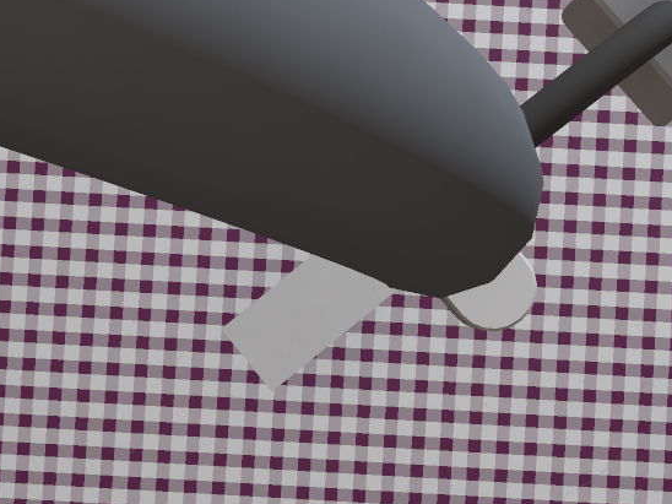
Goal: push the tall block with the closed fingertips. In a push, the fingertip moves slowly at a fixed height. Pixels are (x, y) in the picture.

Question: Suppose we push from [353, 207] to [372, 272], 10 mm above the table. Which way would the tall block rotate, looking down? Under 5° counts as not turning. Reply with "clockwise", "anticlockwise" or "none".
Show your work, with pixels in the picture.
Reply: In the picture, it goes mostly down.
The center of mass is at [311, 308].
The push's line passes right of the center of mass.
Pushing down, right of the center of mass, turns it clockwise.
Answer: clockwise
